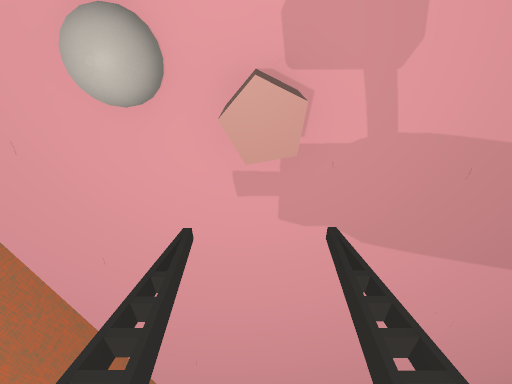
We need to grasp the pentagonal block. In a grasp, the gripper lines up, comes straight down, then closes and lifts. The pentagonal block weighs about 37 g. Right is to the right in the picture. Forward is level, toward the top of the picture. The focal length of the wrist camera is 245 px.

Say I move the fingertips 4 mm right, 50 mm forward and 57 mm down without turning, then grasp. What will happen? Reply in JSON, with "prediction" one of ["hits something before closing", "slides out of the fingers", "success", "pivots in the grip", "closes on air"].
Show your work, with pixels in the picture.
Open fingertips: [212, 93] and [323, 92]
Their height above the table: 8 mm
Way in: clear.
The fingers overlap it by 26 mm from their tips.
Width at the pads: 37 mm
Once gripped, the pads press on it about 20° from head-on.
Weight: about 37 g
Center of mass: [263, 116], 11 mm horizontally from the middle of where it's gripped
The pads can hold that.
Answer: {"prediction": "success"}

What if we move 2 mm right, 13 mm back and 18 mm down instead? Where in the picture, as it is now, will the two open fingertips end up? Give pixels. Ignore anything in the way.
[208, 229] and [319, 229]

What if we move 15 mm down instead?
[199, 214] and [319, 213]

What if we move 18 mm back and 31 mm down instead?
[208, 223] and [309, 222]

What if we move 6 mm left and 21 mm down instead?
[191, 206] and [306, 206]
